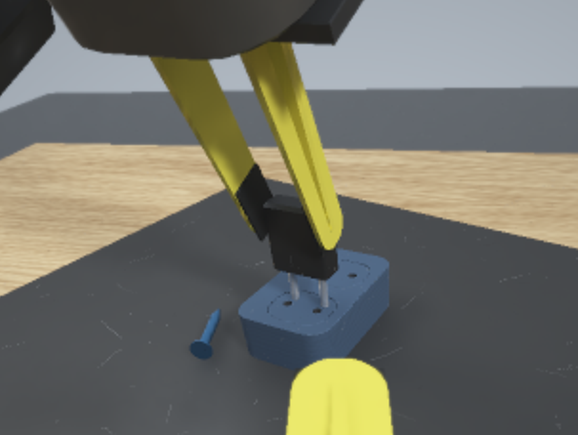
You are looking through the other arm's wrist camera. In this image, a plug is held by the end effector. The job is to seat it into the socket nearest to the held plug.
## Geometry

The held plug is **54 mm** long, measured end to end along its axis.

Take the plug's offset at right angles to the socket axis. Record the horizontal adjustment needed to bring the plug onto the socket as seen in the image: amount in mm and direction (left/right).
4.8 mm left
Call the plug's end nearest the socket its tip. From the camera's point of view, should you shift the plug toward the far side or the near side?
The near side
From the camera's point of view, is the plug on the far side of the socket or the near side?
The far side
